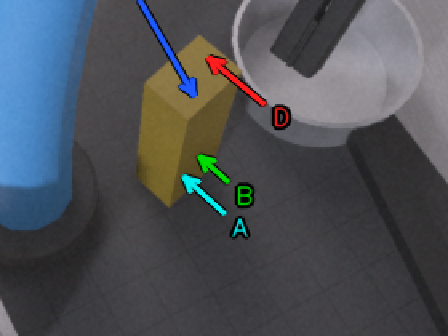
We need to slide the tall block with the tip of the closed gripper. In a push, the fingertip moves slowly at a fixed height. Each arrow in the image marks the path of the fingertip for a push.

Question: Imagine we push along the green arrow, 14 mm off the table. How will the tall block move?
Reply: It slides, and turns counterclockwise by about 35° (seen from above).
